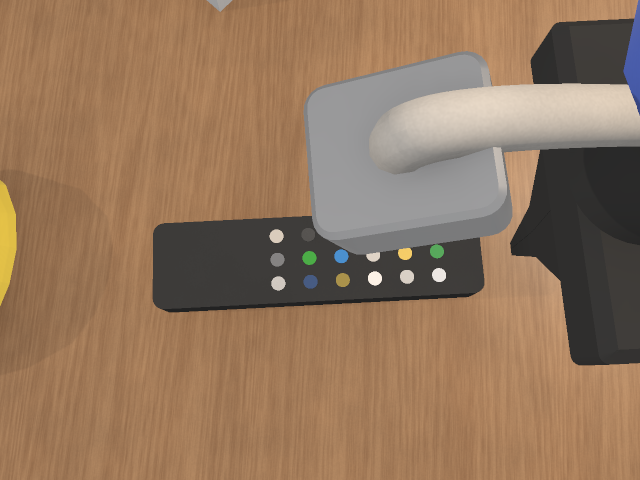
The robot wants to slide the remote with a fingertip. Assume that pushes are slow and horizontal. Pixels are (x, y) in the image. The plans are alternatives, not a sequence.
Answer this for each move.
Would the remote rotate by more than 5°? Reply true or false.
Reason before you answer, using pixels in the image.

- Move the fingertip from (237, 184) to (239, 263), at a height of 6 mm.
Center of mass: (317, 260)
Looking along the push, its line passes 40 mm right of the center of mass.
Pushing on the right turns it counterclockwise.
Answer: true

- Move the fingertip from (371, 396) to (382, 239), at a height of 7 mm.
Center of mass: (317, 260)
Looking along the push, its line passes 33 mm right of the center of mass.
Pushing on the right turns it counterclockwise.
Answer: true

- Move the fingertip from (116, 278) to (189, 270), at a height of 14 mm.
Center of mass: (317, 260)
Looking along the push, its line passes 1 mm left of the center of mass.
That leaves almost no lever to turn it.
Answer: false

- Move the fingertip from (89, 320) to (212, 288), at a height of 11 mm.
Center of mass: (317, 260)
Looking along the push, its line passes 1 mm right of the center of mass.
That leaves almost no lever to turn it.
Answer: false

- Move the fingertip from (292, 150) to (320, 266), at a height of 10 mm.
Center of mass: (317, 260)
Looking along the push, its line passes 1 mm left of the center of mass.
That leaves almost no lever to turn it.
Answer: false

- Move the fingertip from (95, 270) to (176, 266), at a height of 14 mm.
Center of mass: (317, 260)
The line of the push goes through the center of mass.
That leaves almost no lever to turn it.
Answer: false

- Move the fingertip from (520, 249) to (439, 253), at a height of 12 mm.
Center of mass: (317, 260)
The line of the push goes through the center of mass.
That leaves almost no lever to turn it.
Answer: false

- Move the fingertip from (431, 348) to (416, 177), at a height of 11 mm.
Center of mass: (317, 260)
Looking along the push, its line passes 54 mm right of the center of mass.
Pushing on the right turns it counterclockwise.
Answer: true
